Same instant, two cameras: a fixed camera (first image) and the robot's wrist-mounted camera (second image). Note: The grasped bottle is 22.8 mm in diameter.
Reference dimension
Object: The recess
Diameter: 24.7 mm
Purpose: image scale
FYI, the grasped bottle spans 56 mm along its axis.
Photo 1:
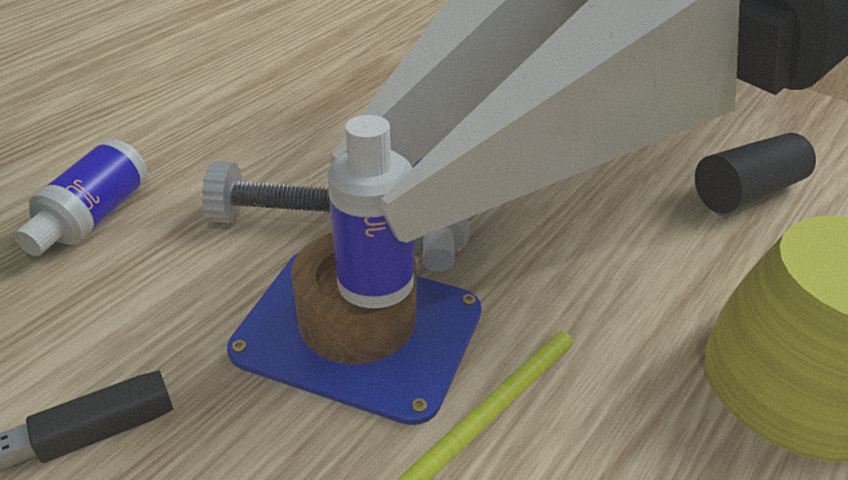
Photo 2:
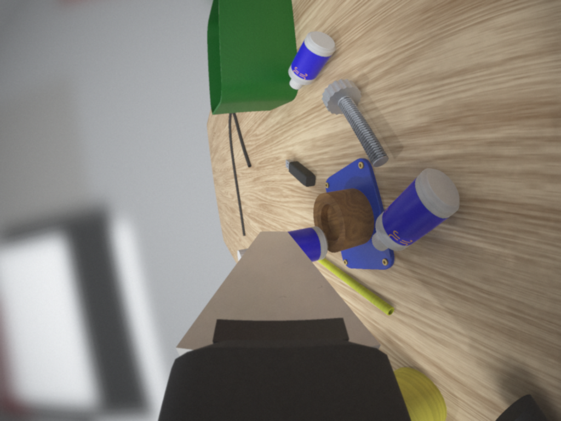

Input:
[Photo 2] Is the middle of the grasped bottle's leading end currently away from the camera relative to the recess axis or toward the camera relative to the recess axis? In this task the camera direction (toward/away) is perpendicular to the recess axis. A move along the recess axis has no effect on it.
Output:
away
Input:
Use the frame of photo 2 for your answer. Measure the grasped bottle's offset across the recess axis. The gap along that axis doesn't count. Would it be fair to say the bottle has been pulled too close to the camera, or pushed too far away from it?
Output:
pushed
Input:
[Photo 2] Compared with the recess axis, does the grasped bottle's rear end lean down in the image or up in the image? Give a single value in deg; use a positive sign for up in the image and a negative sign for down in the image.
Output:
+2
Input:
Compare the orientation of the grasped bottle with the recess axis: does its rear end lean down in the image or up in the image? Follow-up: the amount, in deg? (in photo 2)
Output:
up, 2°
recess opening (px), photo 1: [354, 269]
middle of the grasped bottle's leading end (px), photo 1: [376, 286]
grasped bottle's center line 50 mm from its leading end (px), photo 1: [368, 144]
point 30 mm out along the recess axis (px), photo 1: [349, 194]
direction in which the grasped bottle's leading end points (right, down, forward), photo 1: [0.00, 0.78, 0.63]
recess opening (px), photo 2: [327, 223]
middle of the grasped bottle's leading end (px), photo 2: [320, 242]
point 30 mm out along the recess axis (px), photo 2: [285, 232]
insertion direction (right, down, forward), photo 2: [0.92, -0.18, 0.34]
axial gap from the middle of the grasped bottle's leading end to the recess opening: 4.1 mm
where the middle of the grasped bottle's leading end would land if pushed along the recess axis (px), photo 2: [325, 241]
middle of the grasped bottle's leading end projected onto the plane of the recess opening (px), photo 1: [376, 296]
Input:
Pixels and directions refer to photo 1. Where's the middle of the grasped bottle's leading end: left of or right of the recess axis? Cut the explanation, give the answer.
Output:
right
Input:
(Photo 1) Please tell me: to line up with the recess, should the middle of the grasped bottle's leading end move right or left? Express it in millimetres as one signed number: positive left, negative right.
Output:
+6.4
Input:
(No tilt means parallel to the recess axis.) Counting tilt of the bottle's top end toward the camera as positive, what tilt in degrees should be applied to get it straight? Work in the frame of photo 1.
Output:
3°
